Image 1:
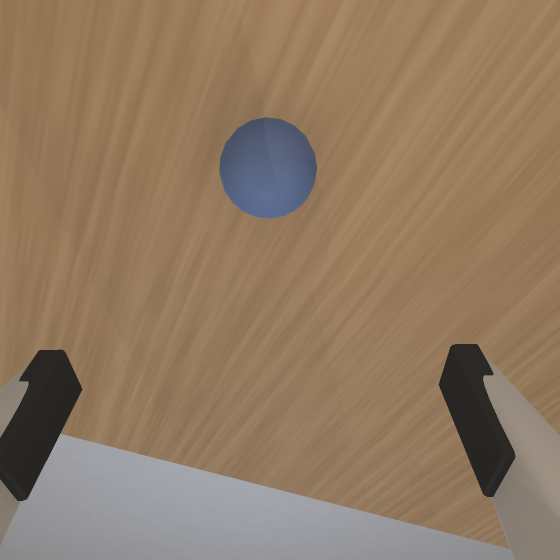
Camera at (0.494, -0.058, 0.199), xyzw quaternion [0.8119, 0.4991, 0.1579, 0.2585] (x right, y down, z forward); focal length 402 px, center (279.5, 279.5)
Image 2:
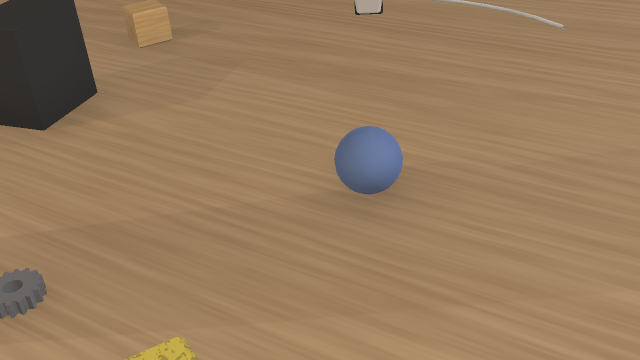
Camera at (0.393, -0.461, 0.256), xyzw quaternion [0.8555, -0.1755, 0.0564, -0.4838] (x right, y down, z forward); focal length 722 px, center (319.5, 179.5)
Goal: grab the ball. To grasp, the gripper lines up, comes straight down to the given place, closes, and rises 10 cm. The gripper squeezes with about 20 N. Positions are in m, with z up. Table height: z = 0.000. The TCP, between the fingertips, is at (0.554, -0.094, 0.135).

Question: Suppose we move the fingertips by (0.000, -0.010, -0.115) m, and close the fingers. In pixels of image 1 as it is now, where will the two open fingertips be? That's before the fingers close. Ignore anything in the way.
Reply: (161, 190) and (342, 187)

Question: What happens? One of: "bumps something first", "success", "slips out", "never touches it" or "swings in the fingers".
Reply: success

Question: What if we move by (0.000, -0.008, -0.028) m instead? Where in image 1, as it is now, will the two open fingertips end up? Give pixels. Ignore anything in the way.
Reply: (94, 306) and (385, 302)

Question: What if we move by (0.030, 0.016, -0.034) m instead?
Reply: (220, 333) and (479, 329)
